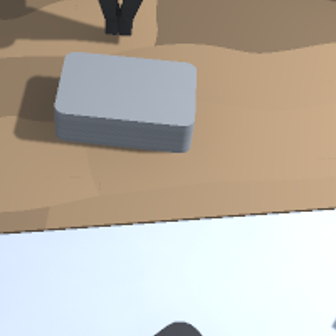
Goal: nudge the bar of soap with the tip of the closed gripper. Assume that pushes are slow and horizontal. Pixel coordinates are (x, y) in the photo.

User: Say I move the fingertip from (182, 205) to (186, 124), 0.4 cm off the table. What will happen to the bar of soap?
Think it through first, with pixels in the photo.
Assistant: In the photo, it goes mostly up.
The center of mass is at (126, 101). Projected to the push's height, it's at (125, 109).
The push's line passes right of the center of mass.
Pushing up, right of the center of mass, turns it counterclockwise.
Answer: It slides, and turns counterclockwise by about 25° (seen from above).
